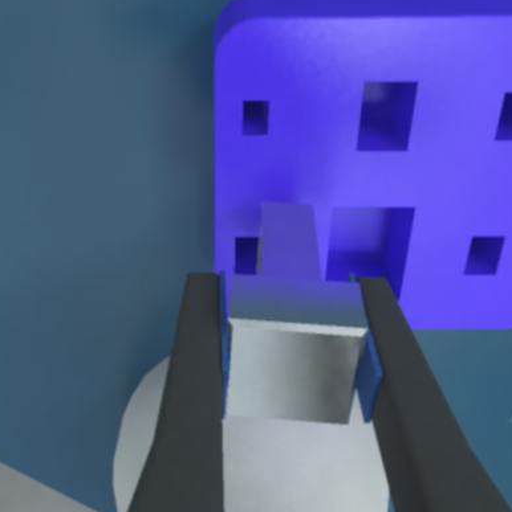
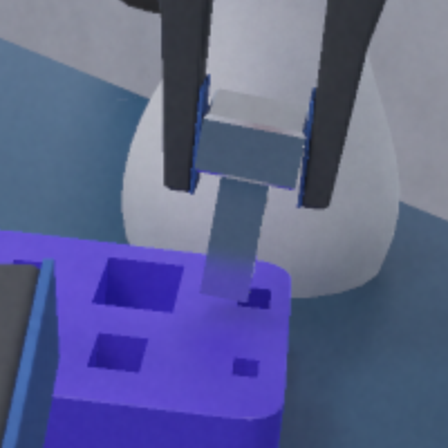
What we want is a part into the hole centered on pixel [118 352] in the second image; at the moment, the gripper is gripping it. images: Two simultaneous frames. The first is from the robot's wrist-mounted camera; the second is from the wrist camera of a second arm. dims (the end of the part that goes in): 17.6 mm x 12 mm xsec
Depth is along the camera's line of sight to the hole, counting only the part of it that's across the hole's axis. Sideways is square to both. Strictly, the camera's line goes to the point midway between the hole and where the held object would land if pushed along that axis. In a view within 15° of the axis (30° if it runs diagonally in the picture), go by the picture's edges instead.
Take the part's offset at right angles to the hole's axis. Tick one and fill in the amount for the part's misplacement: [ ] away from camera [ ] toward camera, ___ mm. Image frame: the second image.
Away from camera, 25 mm
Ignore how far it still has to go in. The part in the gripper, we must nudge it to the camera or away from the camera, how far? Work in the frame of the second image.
To the camera, 25 mm.
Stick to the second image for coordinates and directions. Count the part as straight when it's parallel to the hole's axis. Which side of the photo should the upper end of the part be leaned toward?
The left.
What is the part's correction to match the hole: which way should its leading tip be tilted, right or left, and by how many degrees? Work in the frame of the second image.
Right, 4.0 degrees
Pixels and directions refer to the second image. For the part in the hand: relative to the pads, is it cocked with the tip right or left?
left
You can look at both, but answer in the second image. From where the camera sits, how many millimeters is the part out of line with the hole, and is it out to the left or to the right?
25 mm, to the right
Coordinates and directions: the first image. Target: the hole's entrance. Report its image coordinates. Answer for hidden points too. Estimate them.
(386, 117)
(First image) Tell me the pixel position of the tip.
(284, 233)
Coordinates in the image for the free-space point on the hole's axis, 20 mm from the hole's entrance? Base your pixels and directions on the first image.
(407, 157)
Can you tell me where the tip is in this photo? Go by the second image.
(226, 284)
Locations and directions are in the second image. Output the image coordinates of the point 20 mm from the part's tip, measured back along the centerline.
(240, 211)
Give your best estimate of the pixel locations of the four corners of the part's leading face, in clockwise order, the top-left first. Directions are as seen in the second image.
(207, 266), (253, 275), (246, 303), (199, 293)
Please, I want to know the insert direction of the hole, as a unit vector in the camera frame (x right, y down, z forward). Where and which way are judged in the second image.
[-0.11, 0.95, 0.28]
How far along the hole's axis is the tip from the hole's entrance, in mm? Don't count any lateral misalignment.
9 mm
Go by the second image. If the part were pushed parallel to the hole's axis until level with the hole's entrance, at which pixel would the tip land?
(223, 315)
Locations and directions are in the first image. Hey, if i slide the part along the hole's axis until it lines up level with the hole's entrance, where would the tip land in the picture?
(281, 214)
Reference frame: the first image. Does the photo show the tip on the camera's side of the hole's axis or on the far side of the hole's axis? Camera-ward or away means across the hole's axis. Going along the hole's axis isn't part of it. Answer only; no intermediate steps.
far side
